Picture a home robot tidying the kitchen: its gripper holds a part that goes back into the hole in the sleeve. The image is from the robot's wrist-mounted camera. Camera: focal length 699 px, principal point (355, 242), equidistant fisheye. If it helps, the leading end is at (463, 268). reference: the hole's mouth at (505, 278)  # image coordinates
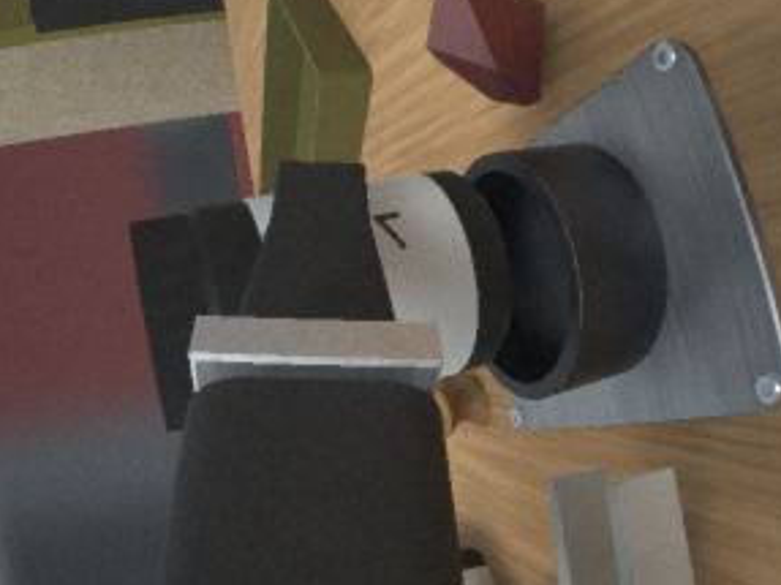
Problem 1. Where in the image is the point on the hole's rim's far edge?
(460, 286)
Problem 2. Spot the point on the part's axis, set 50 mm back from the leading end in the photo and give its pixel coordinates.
(258, 307)
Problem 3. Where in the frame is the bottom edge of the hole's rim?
(525, 383)
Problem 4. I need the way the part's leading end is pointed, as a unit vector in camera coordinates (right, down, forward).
[0.94, -0.16, 0.30]
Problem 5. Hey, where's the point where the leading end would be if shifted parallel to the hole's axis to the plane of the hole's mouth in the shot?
(501, 260)
